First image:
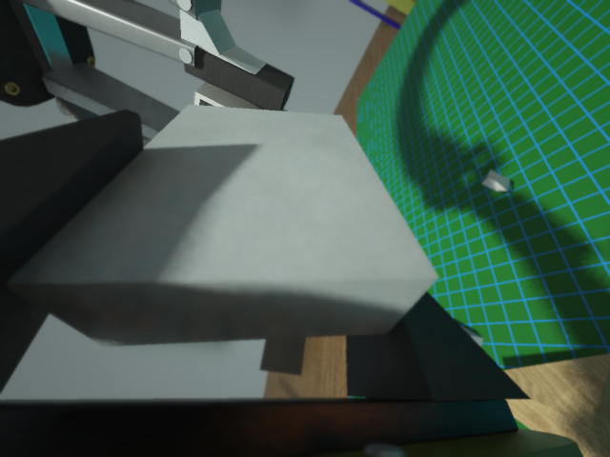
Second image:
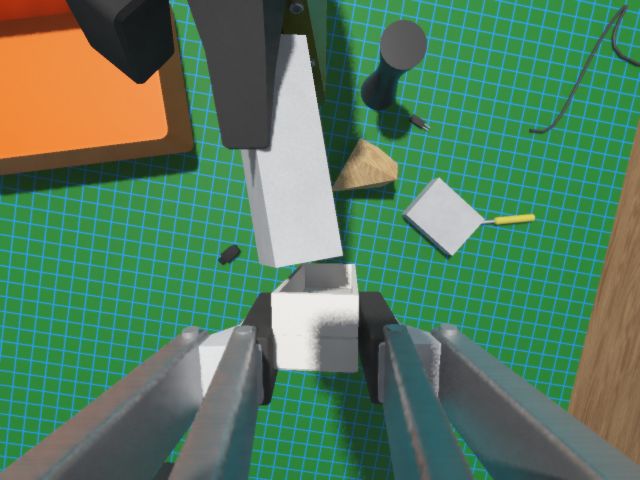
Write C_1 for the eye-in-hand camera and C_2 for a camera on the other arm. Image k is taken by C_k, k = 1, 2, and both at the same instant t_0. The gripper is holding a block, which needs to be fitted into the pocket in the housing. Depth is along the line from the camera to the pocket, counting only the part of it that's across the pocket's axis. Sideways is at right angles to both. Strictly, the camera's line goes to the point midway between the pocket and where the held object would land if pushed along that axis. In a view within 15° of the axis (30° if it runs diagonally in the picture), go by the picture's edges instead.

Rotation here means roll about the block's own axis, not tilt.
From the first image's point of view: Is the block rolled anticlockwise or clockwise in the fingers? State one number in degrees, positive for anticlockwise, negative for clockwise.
22
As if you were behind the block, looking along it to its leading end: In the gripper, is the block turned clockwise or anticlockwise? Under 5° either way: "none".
Anticlockwise
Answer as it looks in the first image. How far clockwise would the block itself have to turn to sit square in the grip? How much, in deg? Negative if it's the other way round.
22
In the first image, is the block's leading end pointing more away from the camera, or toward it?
Away
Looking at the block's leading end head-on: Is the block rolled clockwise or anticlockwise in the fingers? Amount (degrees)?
Clockwise, 22°
